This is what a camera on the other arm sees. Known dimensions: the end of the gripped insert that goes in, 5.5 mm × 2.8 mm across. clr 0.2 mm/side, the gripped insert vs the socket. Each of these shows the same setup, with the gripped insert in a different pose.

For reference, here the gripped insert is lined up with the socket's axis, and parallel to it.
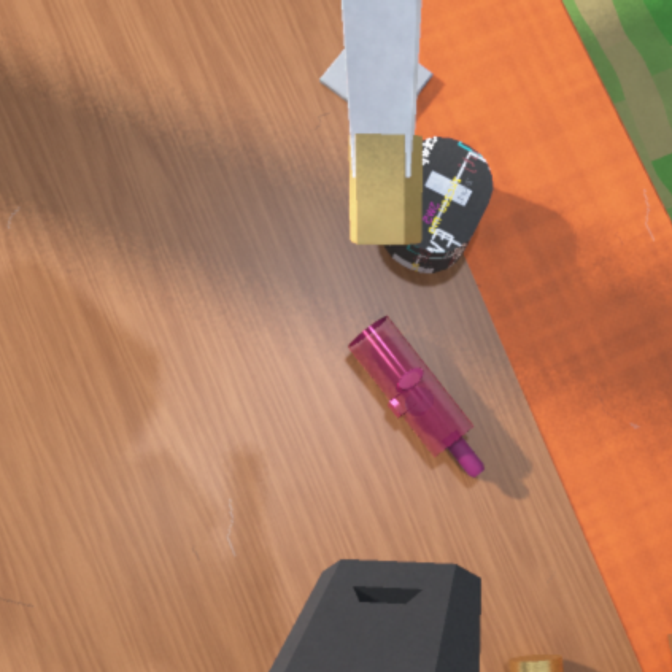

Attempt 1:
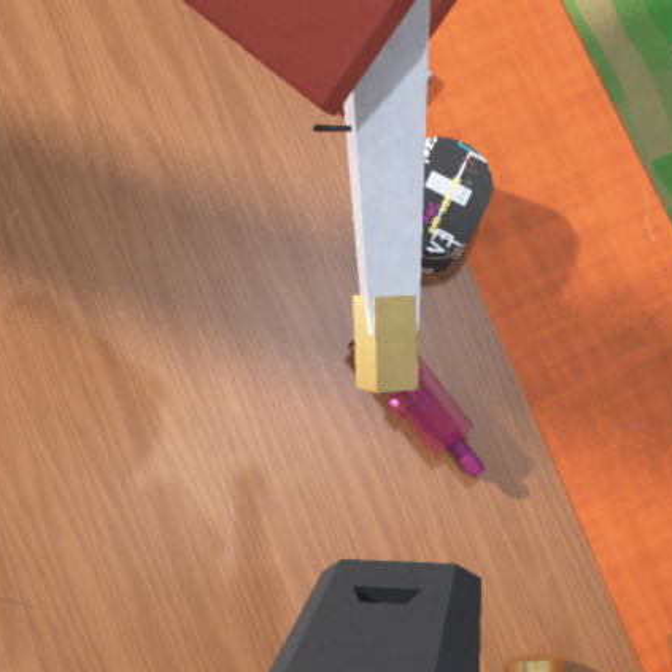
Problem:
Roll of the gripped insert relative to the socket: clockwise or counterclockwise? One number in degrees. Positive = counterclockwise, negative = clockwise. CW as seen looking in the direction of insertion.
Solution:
24.8

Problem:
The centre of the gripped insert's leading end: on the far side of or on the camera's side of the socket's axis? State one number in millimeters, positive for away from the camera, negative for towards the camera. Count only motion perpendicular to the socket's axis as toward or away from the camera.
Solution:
5.6
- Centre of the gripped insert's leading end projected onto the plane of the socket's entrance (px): [393, 569]

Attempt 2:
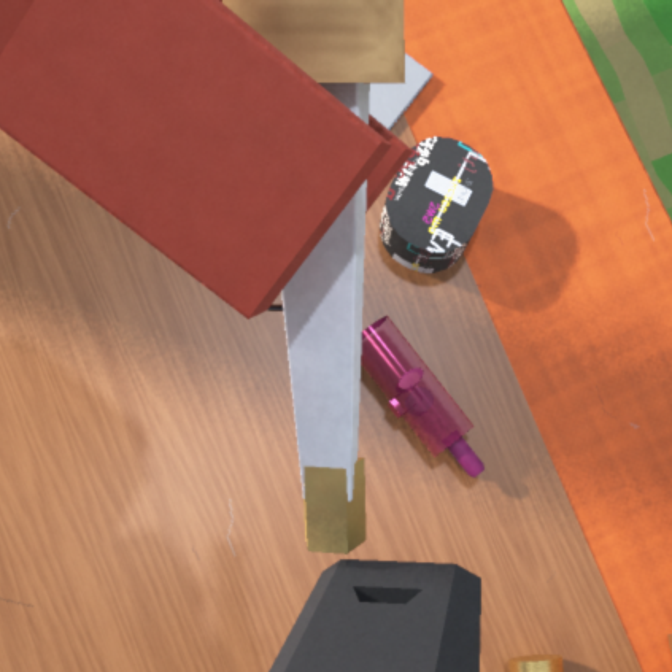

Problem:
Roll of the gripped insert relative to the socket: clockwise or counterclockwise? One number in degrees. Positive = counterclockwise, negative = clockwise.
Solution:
-3.2

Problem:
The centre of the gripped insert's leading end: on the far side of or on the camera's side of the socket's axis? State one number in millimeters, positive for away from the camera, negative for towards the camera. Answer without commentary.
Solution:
5.7
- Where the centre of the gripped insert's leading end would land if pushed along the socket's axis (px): [332, 569]

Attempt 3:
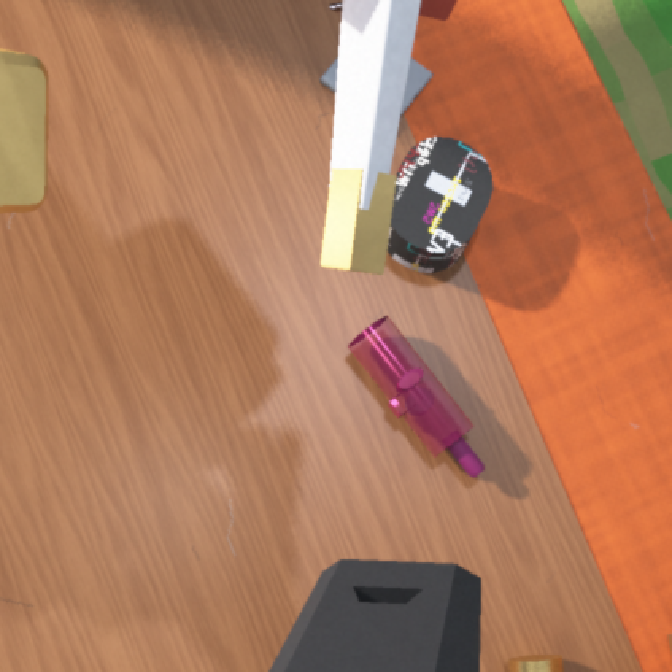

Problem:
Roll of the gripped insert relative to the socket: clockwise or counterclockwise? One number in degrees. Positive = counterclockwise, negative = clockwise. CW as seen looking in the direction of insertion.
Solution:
-38.8

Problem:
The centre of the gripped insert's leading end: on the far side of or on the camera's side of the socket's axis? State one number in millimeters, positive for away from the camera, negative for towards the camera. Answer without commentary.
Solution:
5.2
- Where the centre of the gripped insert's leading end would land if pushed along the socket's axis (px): [352, 571]

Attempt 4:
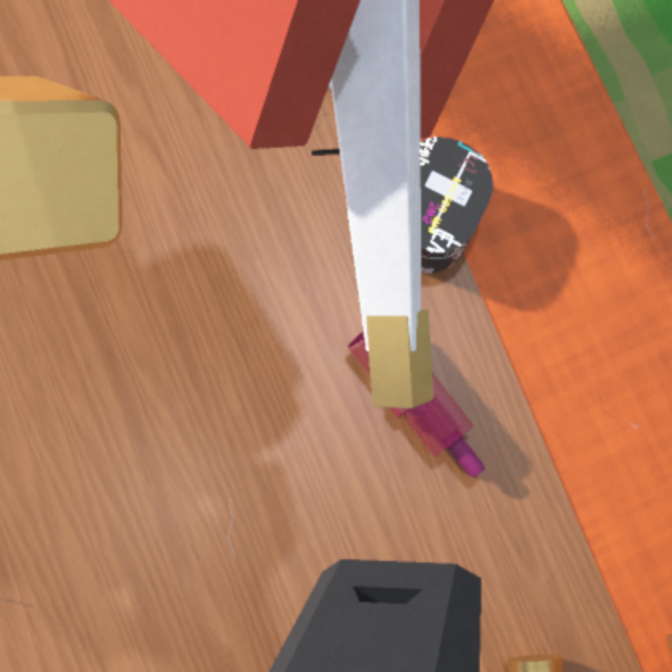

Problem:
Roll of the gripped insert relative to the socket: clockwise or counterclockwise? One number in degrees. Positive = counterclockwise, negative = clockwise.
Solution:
-11.5

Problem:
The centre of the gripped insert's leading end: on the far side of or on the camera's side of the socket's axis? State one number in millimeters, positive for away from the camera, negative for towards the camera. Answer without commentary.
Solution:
6.7
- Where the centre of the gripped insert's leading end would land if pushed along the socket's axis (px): [398, 564]

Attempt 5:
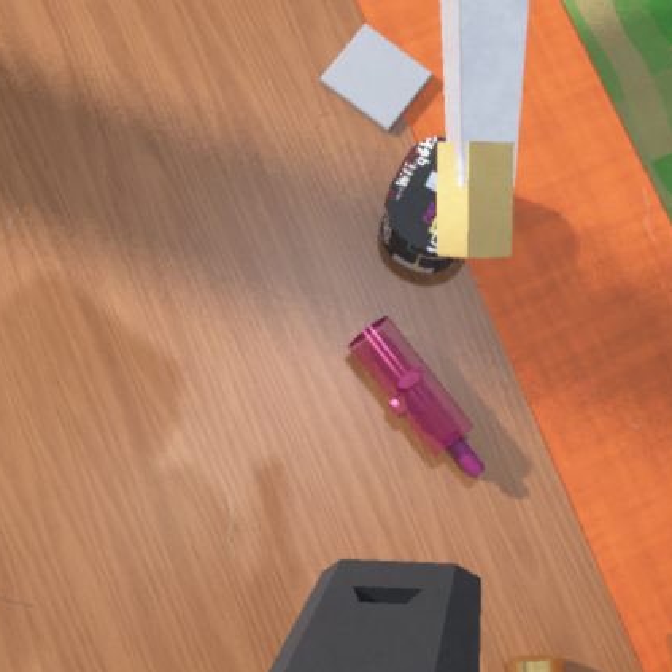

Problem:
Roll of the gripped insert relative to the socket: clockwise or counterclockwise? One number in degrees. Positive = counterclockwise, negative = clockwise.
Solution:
31.0

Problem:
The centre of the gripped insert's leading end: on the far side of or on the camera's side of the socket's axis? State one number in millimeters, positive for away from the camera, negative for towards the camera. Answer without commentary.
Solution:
-3.8
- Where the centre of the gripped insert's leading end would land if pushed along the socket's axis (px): [473, 615]
